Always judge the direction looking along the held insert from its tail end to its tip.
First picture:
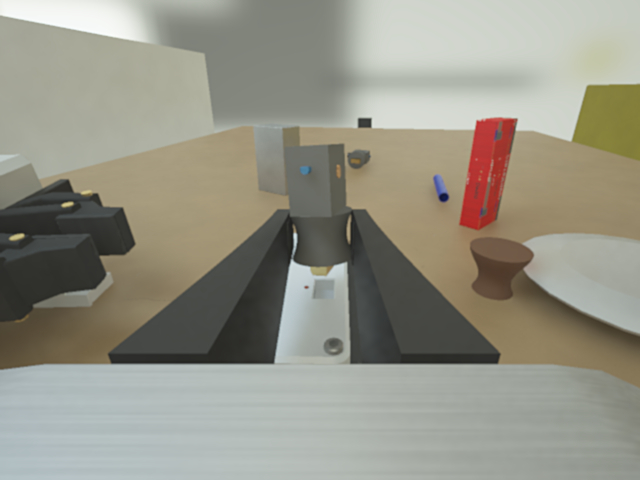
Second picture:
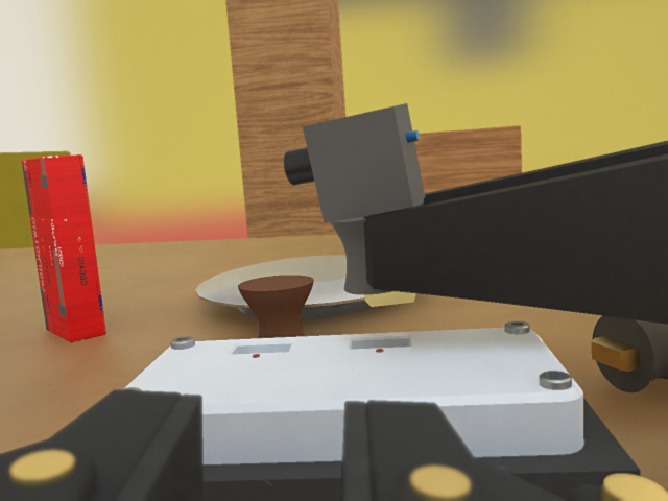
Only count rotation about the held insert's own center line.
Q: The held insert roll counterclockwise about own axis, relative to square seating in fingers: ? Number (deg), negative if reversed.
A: -16.0
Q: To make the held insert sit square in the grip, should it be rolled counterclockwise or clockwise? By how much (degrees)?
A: Counterclockwise, 16.0°
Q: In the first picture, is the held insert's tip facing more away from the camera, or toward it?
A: Away
